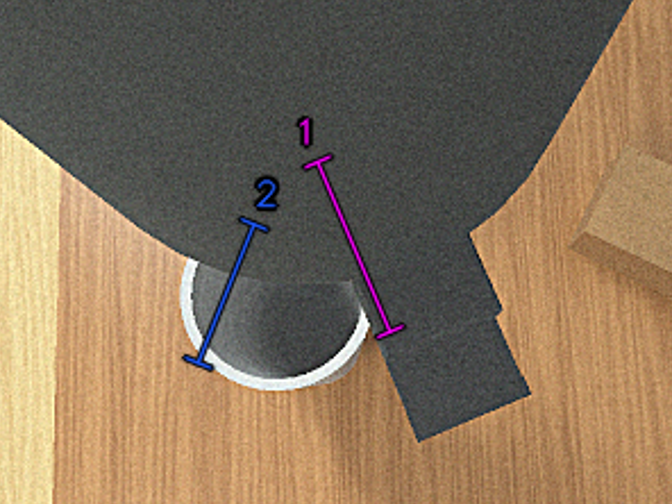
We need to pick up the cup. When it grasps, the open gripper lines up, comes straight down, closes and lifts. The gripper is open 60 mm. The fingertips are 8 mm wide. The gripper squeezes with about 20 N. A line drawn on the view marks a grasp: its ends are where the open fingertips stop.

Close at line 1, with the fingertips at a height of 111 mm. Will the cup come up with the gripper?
No
